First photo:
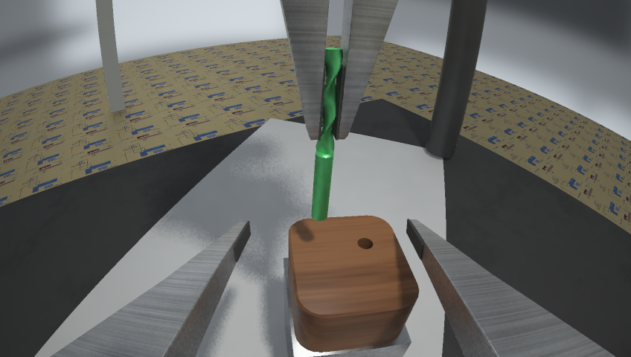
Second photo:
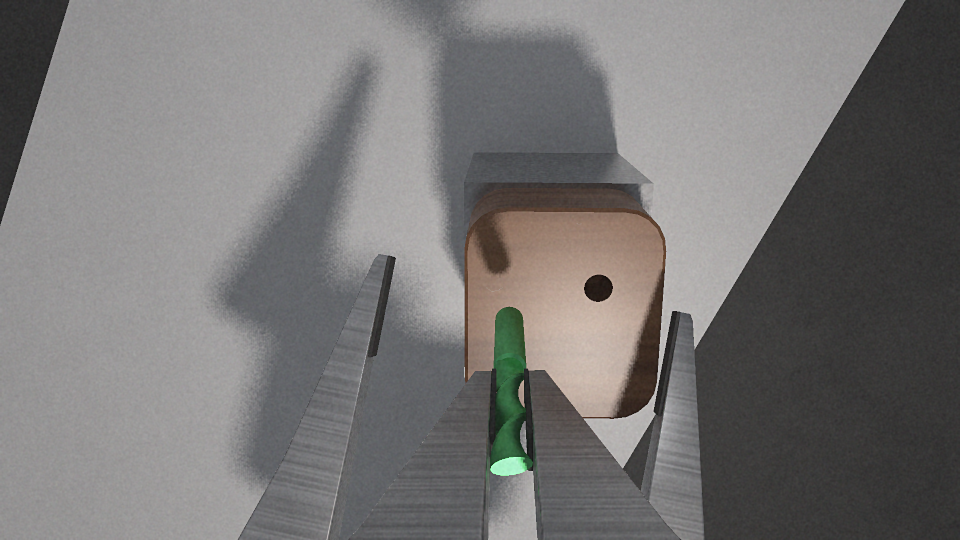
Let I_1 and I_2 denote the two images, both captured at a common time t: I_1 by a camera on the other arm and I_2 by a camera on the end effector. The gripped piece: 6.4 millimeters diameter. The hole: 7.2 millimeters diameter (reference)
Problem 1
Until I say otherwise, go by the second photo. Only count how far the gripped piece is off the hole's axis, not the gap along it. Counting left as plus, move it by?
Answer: -22 mm

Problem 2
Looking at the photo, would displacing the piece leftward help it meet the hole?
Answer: No
